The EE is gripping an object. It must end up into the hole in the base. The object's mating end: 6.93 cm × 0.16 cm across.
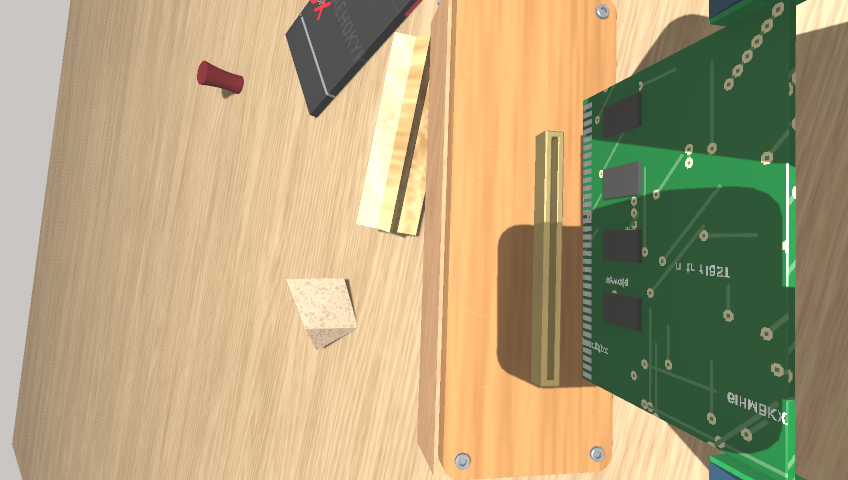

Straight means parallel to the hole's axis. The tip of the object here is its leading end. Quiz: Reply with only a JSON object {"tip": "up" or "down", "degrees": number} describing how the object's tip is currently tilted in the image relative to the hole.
{"tip": "up", "degrees": 2.9}

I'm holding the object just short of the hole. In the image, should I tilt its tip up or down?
Down

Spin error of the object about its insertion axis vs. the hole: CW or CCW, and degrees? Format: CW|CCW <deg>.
CCW 2.6

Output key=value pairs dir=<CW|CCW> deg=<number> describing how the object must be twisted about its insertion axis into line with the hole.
dir=CW deg=2.6

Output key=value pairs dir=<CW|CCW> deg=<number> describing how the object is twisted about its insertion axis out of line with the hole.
dir=CCW deg=2.6

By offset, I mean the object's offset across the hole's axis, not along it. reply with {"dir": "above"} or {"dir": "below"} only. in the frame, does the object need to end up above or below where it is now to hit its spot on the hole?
{"dir": "below"}

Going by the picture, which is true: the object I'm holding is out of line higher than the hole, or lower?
higher
